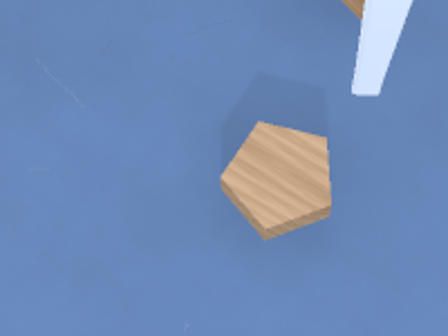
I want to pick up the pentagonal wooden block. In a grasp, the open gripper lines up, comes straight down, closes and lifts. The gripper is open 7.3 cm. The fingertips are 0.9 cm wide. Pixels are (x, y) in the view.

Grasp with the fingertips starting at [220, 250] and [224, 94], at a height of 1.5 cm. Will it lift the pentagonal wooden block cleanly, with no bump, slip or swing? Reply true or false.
false
